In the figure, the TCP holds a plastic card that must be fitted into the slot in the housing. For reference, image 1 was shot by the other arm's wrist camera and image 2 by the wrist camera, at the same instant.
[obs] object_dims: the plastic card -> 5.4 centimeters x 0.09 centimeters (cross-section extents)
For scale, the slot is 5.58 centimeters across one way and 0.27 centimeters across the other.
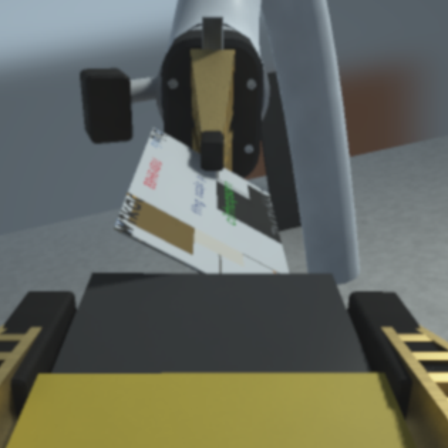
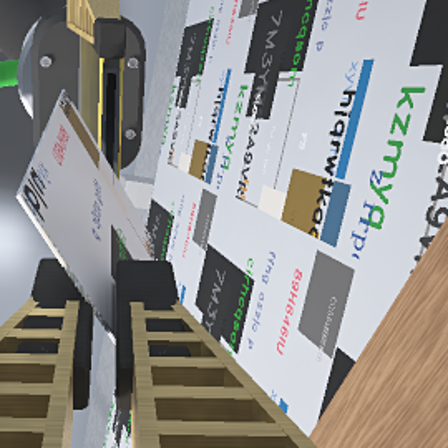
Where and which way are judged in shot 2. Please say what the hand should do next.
Roll the plastic card 30.9° clockwise, as seen from its rear end. Then slide it straight in.
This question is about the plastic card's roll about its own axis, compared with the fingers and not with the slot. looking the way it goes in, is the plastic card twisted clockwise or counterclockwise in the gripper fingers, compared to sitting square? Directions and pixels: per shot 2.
counterclockwise
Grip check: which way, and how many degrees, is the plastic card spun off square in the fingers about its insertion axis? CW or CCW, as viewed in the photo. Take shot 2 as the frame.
CCW 30.9°
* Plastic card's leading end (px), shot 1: (212, 278)
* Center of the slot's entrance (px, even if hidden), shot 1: (212, 282)
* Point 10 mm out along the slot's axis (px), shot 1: (212, 261)
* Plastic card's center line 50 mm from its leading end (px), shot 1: (212, 198)
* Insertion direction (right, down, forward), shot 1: [0.01, 0.48, -0.87]
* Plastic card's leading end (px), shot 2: (108, 165)
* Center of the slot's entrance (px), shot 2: (109, 164)
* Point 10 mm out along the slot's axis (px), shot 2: (108, 174)
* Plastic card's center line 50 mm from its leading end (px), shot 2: (106, 234)
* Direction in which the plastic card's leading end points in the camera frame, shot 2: [0.00, -0.37, 0.93]
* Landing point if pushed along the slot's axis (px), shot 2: (108, 164)
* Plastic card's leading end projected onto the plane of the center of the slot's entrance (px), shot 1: (212, 281)
